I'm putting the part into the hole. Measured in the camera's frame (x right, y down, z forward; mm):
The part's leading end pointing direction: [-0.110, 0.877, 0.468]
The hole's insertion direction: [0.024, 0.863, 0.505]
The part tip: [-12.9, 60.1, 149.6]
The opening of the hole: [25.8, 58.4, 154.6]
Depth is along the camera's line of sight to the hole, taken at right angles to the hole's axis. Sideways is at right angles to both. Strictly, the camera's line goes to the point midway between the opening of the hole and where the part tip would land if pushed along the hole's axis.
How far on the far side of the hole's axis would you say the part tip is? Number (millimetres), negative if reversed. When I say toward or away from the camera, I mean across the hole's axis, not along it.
-6.4
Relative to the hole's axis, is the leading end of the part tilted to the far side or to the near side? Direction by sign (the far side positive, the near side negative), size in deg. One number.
-3
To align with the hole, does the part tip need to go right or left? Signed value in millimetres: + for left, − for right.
-38.5
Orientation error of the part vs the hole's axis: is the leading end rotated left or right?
Left
